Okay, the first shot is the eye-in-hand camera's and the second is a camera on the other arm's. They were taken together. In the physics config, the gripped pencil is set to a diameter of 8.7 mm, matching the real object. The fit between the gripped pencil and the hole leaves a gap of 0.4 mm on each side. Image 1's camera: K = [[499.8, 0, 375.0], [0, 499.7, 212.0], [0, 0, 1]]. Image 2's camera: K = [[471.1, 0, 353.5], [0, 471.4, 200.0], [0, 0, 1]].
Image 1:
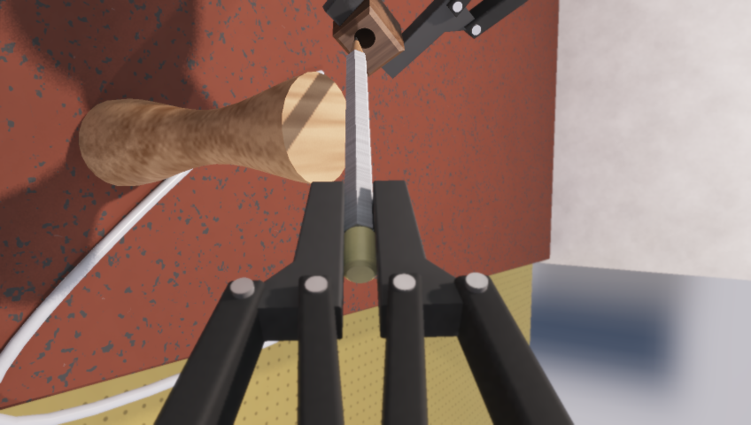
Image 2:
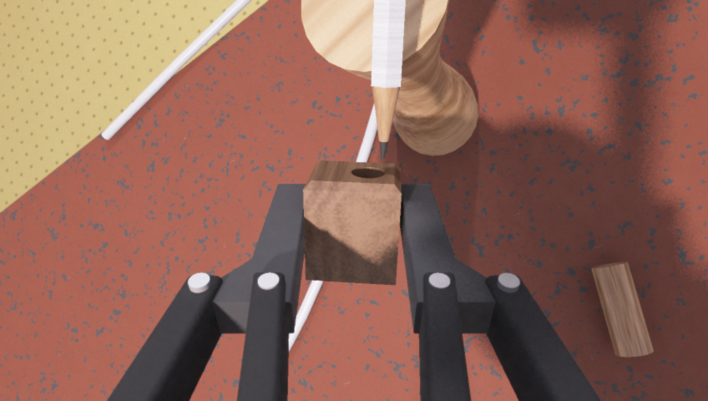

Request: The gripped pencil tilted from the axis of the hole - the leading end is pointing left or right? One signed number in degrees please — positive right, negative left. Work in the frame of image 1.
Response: 0

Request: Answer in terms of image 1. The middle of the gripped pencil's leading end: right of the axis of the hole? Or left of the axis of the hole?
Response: left

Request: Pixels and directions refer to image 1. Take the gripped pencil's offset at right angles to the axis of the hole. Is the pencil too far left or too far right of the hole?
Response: left
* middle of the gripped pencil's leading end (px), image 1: [356, 38]
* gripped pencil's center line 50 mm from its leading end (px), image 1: [357, 98]
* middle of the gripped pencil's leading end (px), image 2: [382, 158]
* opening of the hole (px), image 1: [364, 38]

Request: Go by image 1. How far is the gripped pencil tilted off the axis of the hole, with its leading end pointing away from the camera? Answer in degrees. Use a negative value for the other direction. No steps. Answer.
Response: 0
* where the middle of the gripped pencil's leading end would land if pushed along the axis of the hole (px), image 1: [355, 34]
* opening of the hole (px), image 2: [368, 172]
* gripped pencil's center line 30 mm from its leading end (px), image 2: [387, 45]
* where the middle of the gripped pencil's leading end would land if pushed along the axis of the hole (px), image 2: [382, 170]

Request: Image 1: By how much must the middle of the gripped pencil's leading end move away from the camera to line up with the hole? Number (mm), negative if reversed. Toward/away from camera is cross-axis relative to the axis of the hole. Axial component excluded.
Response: +2.0

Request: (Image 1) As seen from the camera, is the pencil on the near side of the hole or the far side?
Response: near
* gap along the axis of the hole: 3.8 mm
